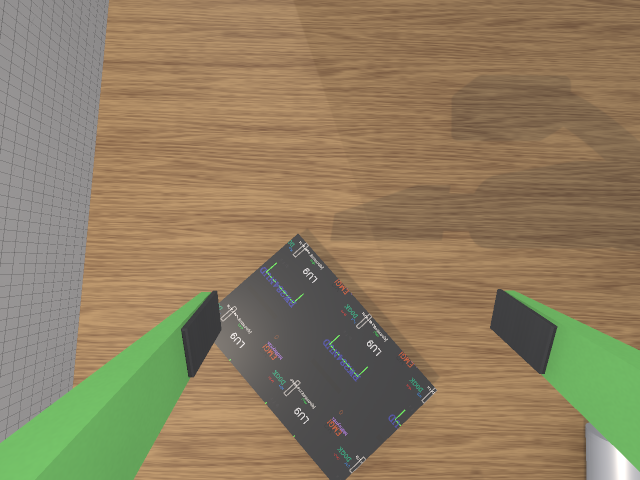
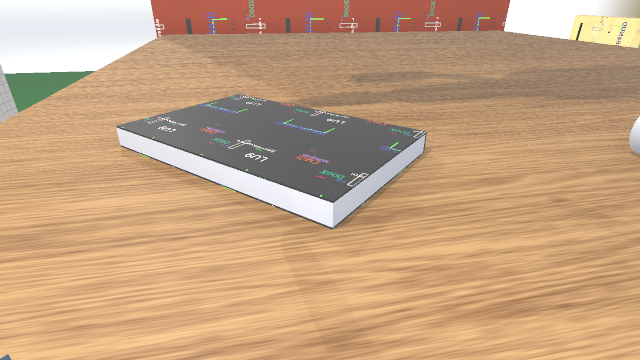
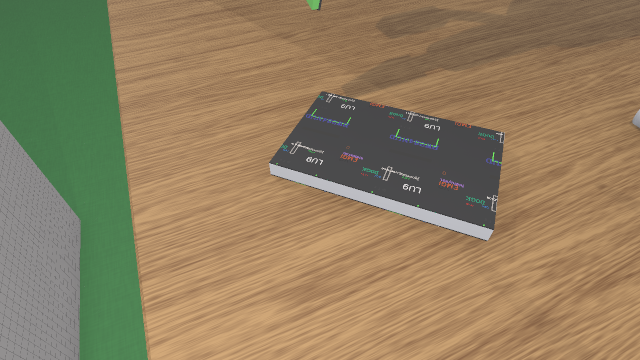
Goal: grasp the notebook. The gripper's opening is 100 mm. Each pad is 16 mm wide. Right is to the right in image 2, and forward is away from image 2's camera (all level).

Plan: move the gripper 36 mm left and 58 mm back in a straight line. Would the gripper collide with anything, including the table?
No
